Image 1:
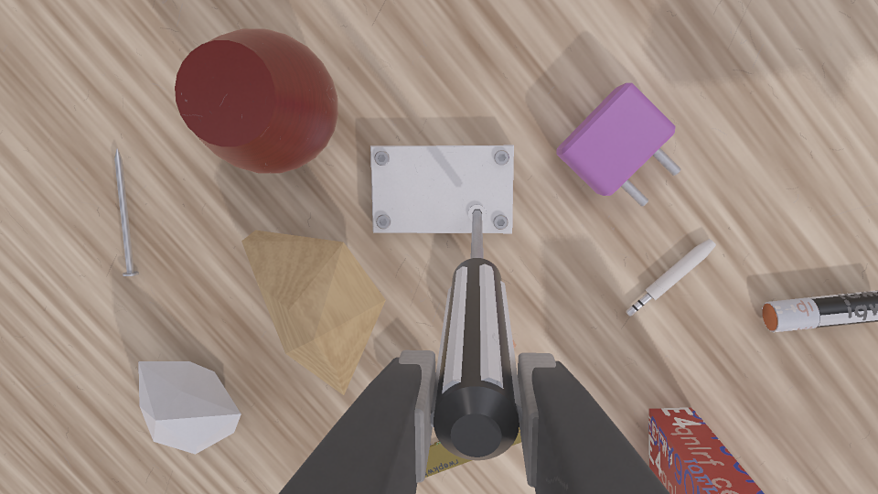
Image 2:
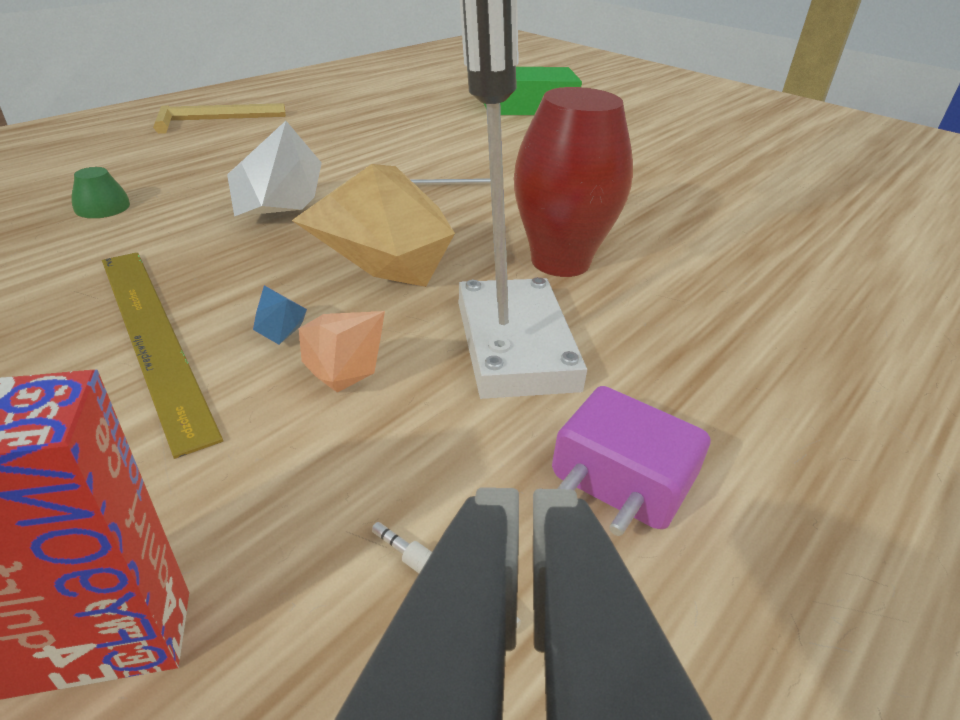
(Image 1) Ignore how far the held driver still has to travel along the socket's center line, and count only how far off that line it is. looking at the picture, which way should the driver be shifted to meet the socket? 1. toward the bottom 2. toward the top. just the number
1
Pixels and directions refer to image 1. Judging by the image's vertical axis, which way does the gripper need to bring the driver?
Down
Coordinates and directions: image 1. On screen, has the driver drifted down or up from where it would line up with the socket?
Up
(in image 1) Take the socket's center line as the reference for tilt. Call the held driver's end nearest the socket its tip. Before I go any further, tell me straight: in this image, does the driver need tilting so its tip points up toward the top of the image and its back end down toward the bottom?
No
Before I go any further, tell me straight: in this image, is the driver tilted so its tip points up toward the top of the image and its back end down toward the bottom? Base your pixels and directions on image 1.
Yes
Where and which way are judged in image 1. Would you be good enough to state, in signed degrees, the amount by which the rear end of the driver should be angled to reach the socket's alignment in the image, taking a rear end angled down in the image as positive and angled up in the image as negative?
-6°
